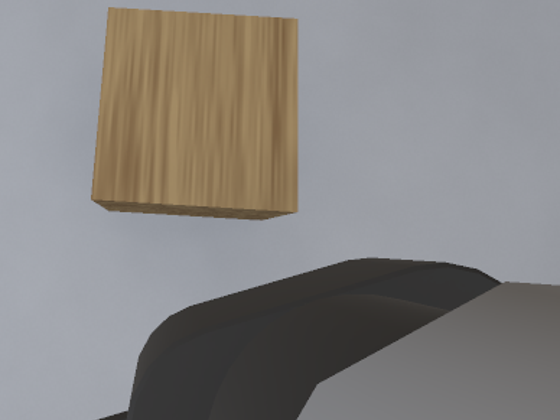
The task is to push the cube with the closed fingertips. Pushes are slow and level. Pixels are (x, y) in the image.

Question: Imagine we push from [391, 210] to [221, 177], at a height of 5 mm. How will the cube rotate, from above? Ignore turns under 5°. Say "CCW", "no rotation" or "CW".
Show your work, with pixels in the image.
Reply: In the image, it goes mostly left.
The center of mass is at [193, 125]. Projected to the push's height, it's at [189, 137].
The push's line passes below the center of mass.
Pushing left, below the center of mass, turns it clockwise.
Answer: CW
